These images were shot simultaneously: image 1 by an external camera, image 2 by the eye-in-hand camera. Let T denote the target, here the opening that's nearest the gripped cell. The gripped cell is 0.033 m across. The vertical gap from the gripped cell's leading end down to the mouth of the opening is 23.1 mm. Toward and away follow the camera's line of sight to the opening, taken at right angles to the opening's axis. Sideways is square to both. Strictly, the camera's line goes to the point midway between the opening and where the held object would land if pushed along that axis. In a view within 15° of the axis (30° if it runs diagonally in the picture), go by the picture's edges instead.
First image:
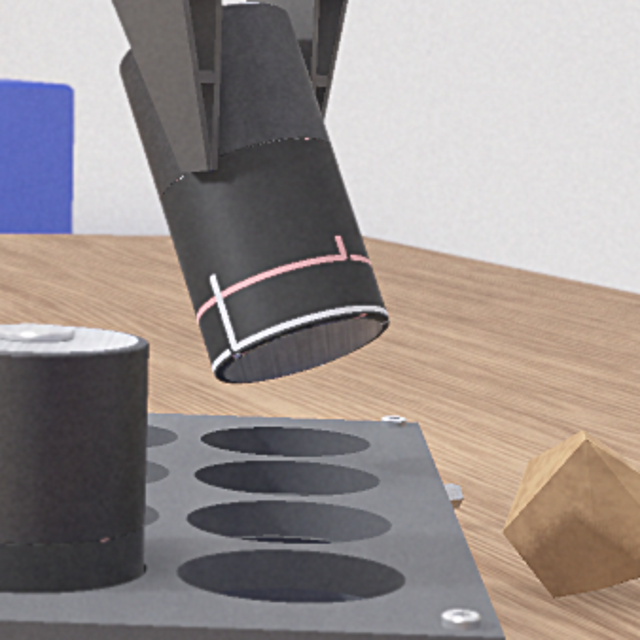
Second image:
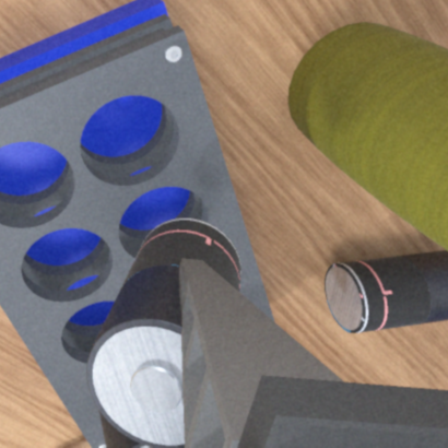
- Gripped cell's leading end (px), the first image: [303, 351]
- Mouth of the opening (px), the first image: [287, 477]
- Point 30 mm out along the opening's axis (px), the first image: [293, 313]
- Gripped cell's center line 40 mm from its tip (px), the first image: [237, 148]
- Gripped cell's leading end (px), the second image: [189, 265]
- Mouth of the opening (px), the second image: [163, 226]
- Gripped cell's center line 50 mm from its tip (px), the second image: [164, 357]
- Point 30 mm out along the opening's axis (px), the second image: [190, 282]
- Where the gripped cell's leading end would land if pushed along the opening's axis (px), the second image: [168, 223]
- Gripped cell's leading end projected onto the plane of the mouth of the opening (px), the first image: [298, 477]
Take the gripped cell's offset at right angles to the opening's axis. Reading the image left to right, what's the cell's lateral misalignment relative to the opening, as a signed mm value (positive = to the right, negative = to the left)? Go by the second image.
+2.1 mm
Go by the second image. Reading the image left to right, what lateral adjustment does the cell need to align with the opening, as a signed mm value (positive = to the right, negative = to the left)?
-2.1 mm
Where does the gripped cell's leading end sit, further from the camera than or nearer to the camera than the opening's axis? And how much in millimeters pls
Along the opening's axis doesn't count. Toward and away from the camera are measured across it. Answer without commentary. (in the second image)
Nearer, 0.2 mm
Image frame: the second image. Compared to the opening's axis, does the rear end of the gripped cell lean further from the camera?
No
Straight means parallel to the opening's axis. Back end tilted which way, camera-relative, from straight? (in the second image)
Toward the camera.
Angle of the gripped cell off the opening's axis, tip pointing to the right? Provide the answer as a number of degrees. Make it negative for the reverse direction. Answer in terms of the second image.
18
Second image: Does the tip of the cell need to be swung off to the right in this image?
No.
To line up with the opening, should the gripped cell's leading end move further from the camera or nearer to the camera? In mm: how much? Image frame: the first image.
Nearer, 0.3 mm
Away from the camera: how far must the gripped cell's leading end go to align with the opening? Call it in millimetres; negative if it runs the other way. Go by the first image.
-0.3
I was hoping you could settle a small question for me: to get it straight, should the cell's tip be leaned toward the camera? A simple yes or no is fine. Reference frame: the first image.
No
